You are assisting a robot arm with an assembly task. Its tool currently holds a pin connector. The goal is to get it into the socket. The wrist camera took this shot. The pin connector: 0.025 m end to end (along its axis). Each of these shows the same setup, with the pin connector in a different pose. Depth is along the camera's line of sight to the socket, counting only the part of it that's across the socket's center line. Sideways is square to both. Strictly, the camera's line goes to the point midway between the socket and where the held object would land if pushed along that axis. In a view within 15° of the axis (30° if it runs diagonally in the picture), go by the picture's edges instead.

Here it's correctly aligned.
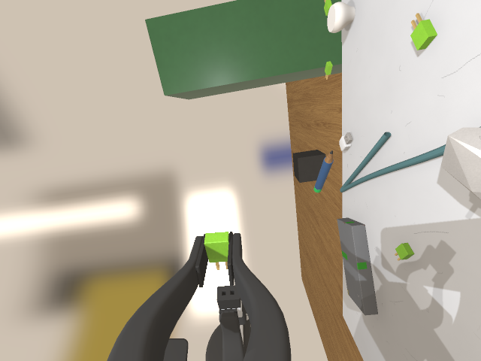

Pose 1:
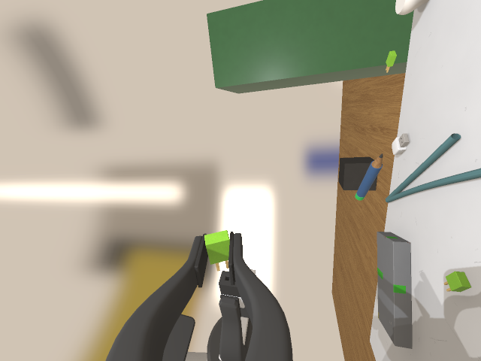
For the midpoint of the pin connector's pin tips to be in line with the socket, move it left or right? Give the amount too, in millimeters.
Right, 3.5 mm
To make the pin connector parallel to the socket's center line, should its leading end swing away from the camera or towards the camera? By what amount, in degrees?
0 degrees
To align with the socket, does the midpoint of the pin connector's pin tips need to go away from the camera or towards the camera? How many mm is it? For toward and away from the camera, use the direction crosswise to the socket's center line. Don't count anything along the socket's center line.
Away, 1.0 mm
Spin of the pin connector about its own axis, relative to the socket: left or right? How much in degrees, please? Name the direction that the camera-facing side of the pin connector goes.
Right, 25 degrees
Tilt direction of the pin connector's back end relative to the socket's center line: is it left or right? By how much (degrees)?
0 degrees
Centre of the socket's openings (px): [231, 278]

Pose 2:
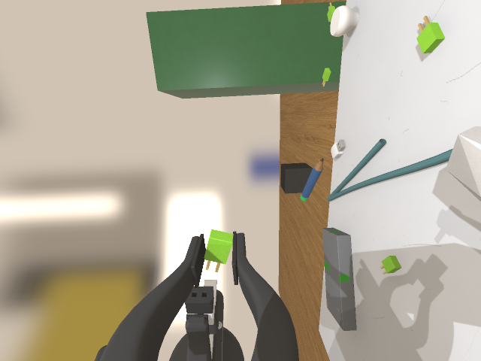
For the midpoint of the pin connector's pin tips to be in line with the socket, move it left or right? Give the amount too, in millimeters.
Left, 7.3 mm
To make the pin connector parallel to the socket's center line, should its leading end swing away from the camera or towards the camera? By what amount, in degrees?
Away, 1 degree
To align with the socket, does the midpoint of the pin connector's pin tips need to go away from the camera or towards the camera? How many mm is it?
Towards, 7.6 mm
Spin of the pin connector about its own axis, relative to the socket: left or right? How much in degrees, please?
Left, 5 degrees
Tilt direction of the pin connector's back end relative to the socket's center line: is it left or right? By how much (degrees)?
Right, 13 degrees
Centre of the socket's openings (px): [199, 294]

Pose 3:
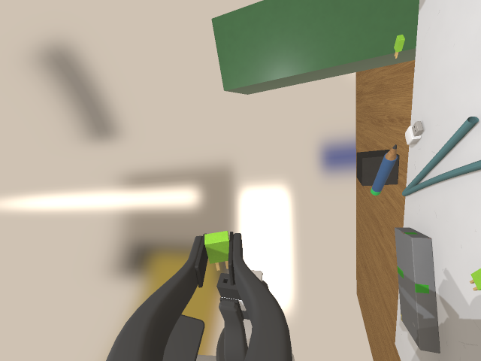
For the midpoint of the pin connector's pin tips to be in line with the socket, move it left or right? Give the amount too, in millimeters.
Right, 1.2 mm
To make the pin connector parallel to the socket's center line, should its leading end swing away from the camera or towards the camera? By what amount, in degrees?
Towards, 2 degrees
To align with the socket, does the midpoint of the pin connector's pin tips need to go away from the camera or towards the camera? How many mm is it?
Towards, 0.8 mm
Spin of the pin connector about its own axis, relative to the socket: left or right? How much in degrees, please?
Right, 21 degrees
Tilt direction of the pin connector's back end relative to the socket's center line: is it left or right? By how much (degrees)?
Right, 4 degrees
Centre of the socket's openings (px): [229, 281]

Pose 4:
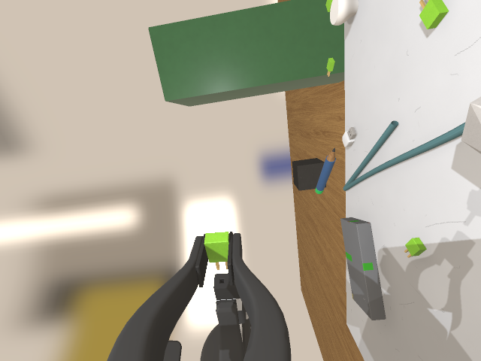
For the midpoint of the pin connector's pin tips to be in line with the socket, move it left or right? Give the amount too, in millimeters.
Right, 0.8 mm
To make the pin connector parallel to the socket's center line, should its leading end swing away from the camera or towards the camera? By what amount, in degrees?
Towards, 2 degrees
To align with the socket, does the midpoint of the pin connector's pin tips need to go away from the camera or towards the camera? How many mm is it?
Towards, 3.4 mm
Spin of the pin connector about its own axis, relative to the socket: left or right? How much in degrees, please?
0 degrees
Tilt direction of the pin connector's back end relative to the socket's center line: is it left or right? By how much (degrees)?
Left, 1 degree
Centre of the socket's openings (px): [226, 280]

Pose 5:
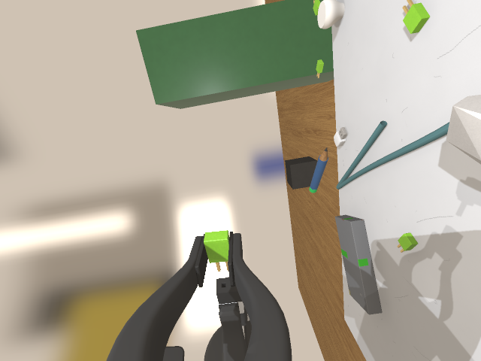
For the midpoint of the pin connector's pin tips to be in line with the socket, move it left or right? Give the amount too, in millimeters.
Right, 0.8 mm
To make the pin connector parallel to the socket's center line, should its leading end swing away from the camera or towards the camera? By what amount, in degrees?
Away, 2 degrees
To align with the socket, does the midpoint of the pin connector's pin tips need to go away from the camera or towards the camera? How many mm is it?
Towards, 2.0 mm
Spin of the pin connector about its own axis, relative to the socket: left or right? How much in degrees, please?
Left, 3 degrees
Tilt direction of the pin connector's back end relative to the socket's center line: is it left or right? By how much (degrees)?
Left, 1 degree
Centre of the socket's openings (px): [228, 284]

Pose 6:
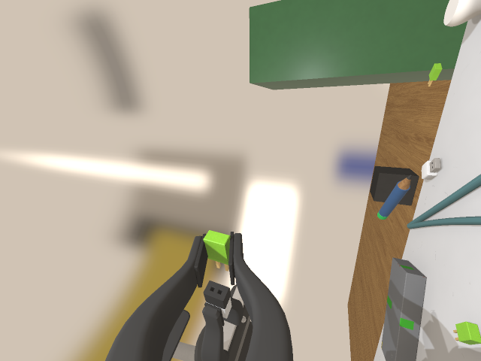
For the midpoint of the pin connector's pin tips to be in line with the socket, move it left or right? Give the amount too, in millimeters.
Left, 6.2 mm
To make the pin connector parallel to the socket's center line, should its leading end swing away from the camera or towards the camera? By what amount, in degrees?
Away, 1 degree
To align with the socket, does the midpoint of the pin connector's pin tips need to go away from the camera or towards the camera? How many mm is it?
Away, 2.2 mm
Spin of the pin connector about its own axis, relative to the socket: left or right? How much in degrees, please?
0 degrees
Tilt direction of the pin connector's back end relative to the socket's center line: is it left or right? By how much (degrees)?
Left, 1 degree
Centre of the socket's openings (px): [216, 290]

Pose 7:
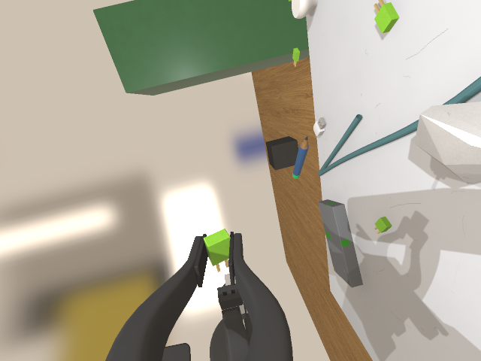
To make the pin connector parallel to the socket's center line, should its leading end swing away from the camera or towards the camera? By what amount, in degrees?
Away, 2 degrees
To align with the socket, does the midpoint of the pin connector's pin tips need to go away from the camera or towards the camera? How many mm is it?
Towards, 2.0 mm
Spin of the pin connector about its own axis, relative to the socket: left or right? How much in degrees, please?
Right, 17 degrees
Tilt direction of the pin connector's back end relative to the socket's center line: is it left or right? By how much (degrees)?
Right, 2 degrees
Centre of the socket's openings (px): [229, 292]
